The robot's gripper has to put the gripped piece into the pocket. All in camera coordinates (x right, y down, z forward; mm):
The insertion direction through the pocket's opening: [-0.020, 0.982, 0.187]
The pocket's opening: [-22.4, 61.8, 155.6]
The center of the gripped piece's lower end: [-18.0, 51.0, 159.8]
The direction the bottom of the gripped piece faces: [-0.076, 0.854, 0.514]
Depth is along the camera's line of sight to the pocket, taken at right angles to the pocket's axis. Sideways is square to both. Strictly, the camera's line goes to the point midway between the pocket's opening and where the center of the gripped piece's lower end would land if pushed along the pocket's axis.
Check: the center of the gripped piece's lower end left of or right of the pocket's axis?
right
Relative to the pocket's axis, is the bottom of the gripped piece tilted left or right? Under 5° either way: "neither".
neither
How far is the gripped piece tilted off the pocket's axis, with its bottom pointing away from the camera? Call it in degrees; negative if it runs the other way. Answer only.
21
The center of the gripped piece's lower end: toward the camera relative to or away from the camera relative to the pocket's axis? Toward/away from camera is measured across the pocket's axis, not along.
away
